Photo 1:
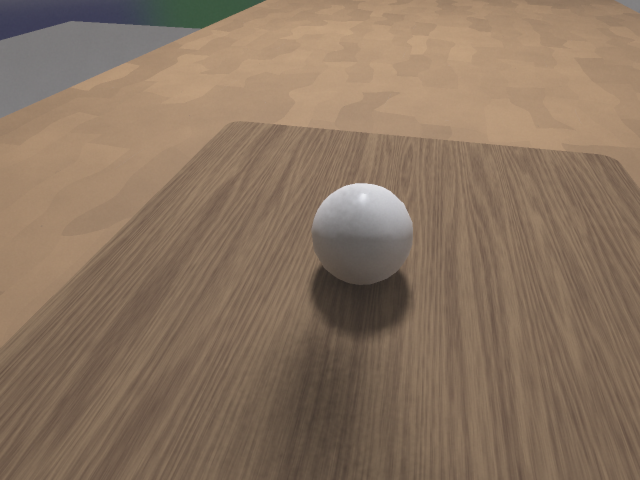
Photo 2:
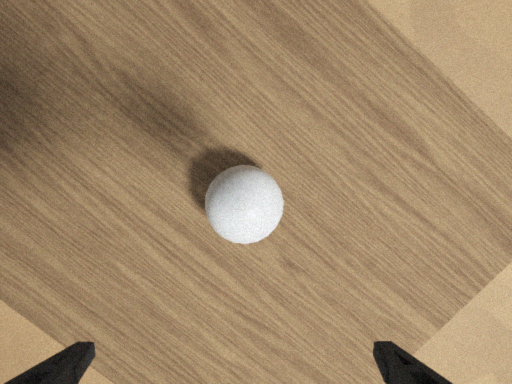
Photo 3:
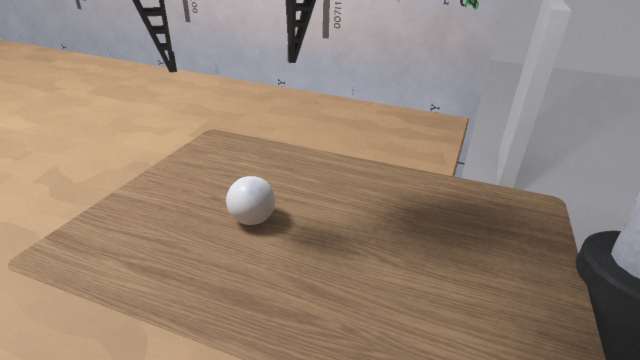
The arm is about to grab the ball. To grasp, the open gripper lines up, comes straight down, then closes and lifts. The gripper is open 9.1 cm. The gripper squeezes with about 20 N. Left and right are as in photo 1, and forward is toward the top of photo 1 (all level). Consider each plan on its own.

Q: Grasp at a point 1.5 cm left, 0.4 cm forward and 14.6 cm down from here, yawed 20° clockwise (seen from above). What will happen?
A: A finger hits the table on the way in.

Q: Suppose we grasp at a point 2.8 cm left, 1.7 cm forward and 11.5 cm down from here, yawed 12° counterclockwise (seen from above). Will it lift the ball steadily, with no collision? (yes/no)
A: no

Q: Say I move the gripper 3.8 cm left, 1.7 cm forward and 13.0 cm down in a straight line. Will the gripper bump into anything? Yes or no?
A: Yes
